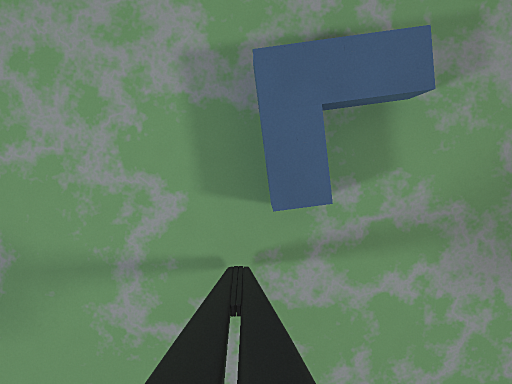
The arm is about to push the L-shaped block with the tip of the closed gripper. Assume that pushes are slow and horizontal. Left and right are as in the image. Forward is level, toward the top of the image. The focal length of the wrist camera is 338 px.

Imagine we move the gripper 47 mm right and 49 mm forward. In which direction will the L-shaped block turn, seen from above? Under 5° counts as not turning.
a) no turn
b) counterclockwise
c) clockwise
b
